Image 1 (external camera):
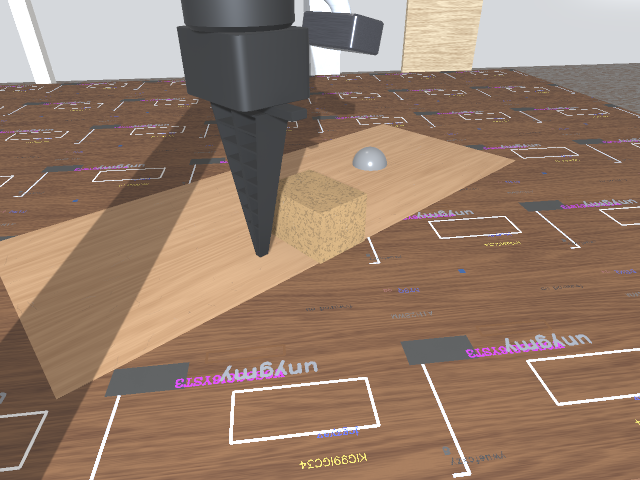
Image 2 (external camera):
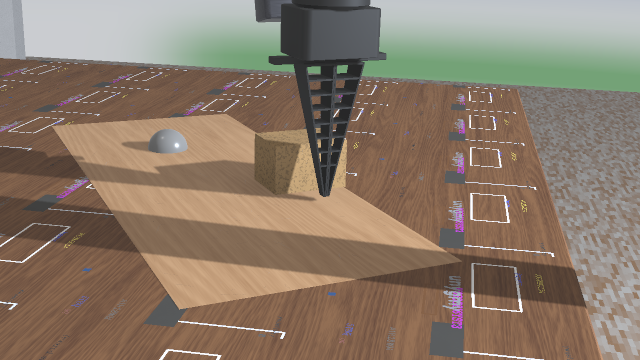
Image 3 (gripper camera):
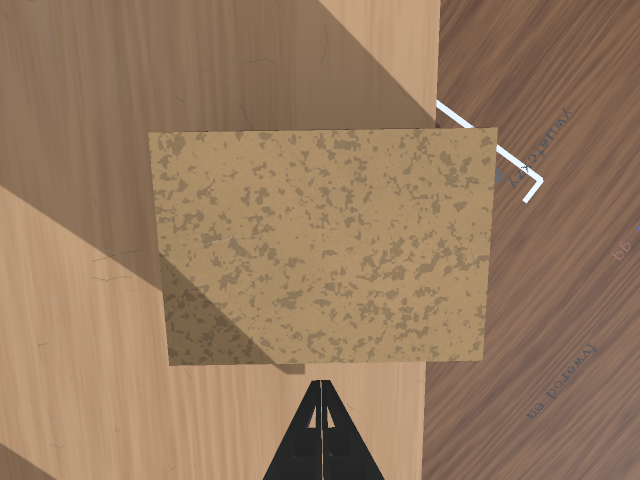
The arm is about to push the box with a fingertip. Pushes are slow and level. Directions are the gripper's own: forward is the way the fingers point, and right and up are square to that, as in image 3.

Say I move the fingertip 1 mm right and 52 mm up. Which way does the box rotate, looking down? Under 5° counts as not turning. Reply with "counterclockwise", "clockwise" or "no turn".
no turn

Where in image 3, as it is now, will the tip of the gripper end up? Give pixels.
[319, 239]

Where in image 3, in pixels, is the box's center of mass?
[323, 231]
